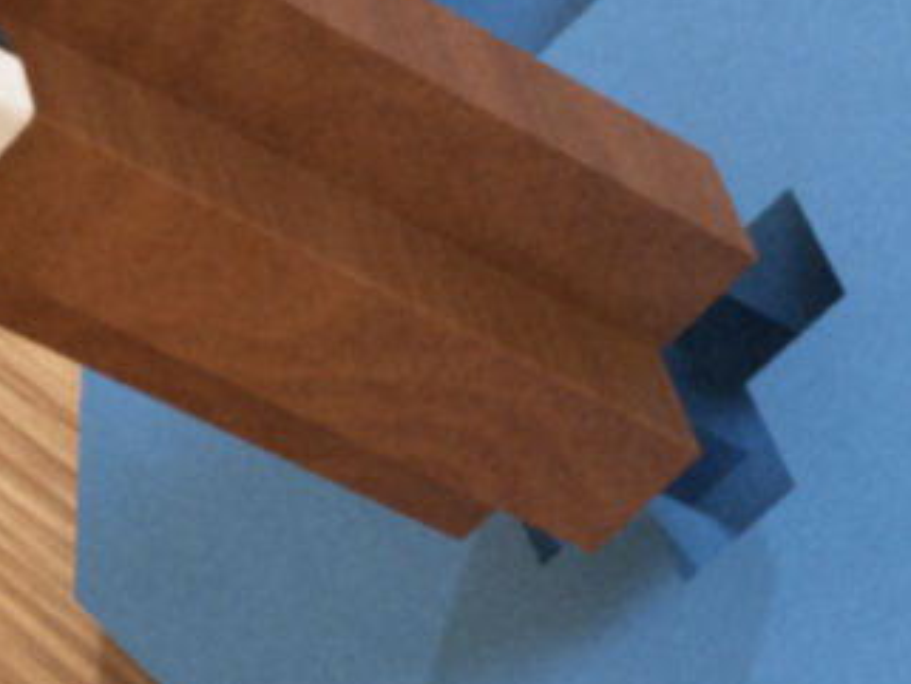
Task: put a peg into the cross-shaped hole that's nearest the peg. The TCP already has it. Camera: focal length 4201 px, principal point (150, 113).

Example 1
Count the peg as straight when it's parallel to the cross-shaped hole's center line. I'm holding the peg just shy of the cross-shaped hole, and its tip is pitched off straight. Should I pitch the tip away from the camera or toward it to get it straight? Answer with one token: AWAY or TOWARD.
AWAY
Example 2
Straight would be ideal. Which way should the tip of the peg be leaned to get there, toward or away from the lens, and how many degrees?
Away from the lens, 4.3°
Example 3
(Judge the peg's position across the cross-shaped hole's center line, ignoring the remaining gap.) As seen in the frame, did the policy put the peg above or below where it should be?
Below
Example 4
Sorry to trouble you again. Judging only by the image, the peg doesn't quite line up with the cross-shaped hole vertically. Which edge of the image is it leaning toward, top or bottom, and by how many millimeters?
Bottom, 0.8 mm
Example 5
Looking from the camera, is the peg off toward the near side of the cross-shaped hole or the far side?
Near side
